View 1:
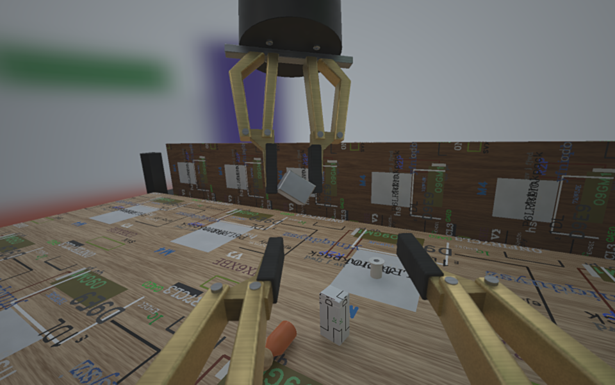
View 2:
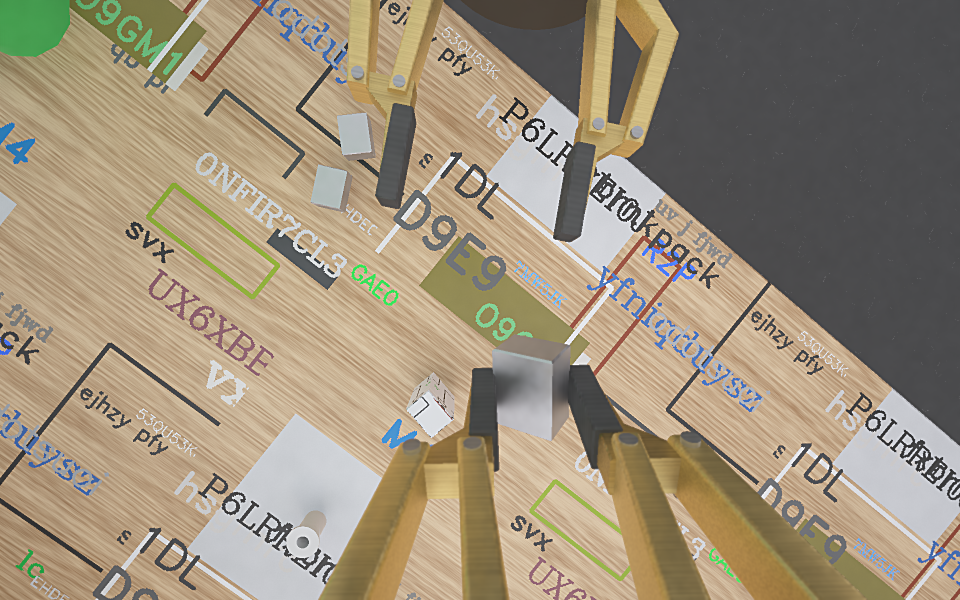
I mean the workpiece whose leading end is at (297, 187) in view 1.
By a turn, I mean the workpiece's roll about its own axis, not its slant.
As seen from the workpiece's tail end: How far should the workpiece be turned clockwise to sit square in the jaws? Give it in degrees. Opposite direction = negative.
32
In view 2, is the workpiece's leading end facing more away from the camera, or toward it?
Toward
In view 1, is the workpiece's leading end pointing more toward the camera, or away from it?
Toward
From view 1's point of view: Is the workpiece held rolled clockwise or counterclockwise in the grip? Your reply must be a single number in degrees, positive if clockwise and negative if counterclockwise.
32
